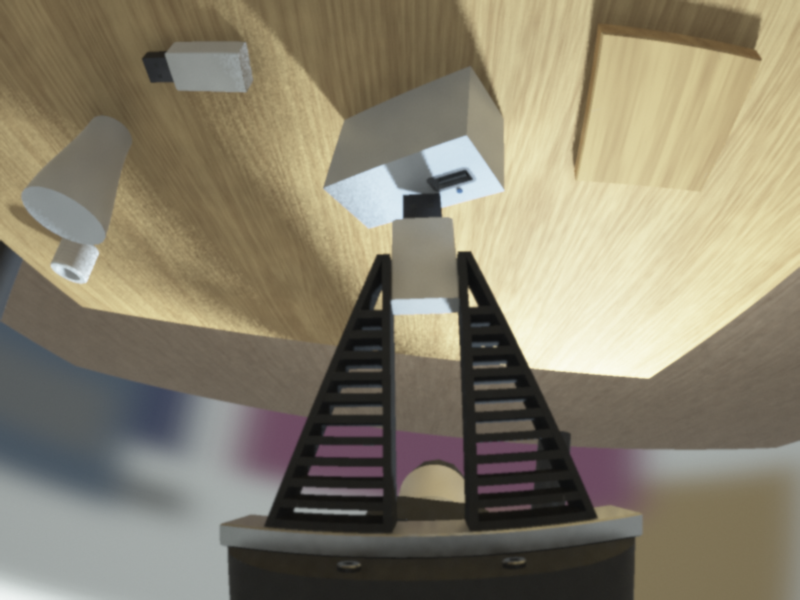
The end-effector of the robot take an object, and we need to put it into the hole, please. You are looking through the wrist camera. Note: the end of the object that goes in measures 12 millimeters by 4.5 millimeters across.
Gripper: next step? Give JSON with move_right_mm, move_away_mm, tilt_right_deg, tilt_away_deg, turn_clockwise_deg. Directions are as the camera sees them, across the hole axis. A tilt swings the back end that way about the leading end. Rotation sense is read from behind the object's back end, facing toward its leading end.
{"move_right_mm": 8.4, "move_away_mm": -9.2, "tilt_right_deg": -7, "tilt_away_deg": 8, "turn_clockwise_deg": -30}
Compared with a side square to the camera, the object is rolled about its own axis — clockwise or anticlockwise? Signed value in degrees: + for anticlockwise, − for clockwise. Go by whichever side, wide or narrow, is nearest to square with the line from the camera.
0
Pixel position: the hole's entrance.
(451, 179)
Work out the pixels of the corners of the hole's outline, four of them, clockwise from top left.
(428, 180), (465, 168), (473, 179), (437, 190)
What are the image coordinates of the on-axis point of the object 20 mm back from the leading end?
(423, 246)
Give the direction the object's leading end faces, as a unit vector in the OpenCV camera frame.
[0.00, -0.84, 0.55]
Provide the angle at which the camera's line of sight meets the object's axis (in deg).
44°
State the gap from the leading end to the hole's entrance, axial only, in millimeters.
1.2 mm
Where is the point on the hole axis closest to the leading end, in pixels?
(450, 182)
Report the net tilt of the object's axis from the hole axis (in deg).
11°
